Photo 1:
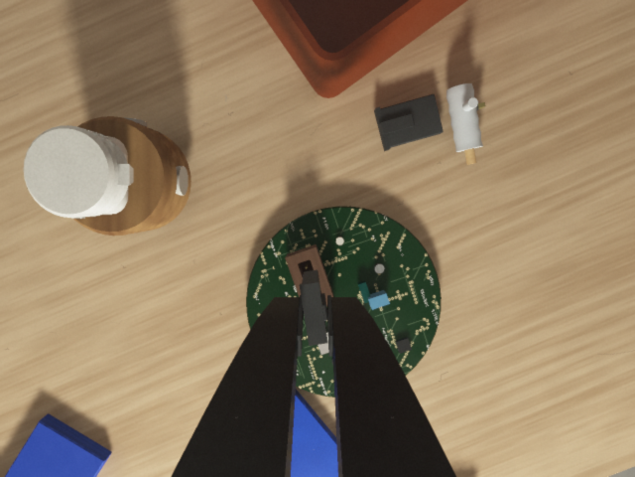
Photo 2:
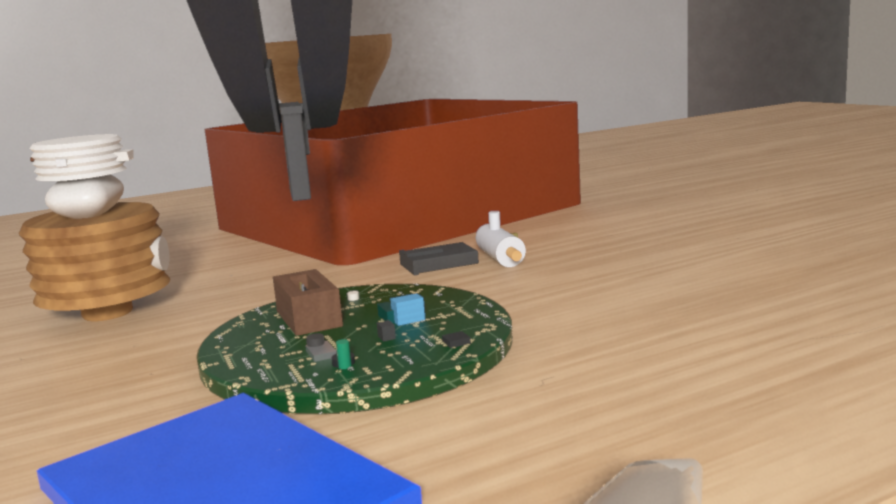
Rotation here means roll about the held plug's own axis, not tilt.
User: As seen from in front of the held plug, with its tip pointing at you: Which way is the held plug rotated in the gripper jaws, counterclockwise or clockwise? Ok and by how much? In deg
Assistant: 9° clockwise
